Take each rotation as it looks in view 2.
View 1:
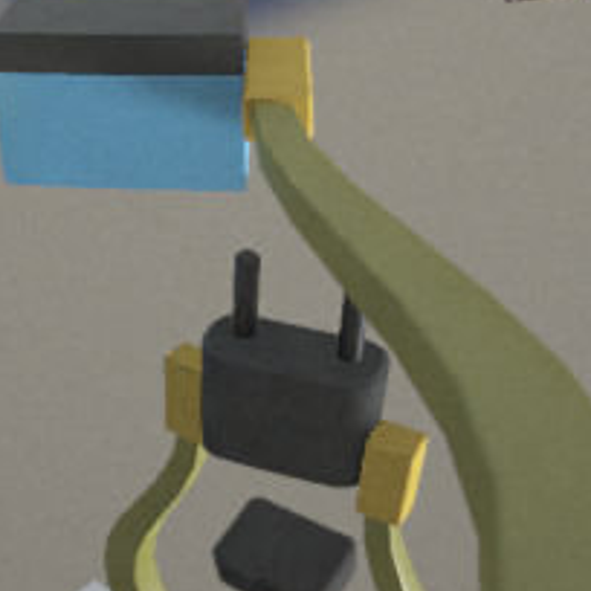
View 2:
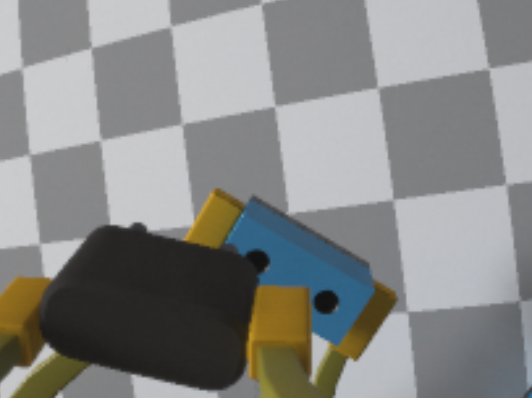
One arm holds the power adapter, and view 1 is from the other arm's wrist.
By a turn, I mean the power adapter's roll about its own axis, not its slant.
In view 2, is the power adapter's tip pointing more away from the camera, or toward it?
away
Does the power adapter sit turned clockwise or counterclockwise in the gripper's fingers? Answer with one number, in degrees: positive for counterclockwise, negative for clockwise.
-12
